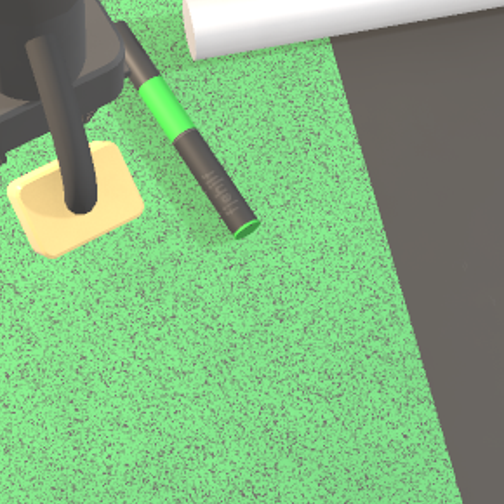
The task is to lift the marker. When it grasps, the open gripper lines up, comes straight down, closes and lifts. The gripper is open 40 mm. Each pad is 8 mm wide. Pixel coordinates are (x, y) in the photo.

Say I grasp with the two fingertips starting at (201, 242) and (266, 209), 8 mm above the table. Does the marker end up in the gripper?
Yes
